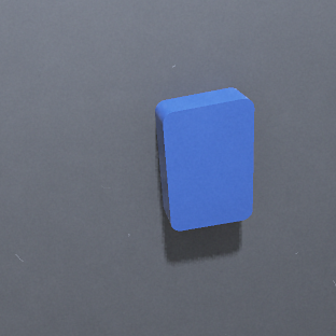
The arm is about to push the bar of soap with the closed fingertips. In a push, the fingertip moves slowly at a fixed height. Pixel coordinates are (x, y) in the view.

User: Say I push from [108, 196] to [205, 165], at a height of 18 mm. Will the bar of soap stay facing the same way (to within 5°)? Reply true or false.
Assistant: true
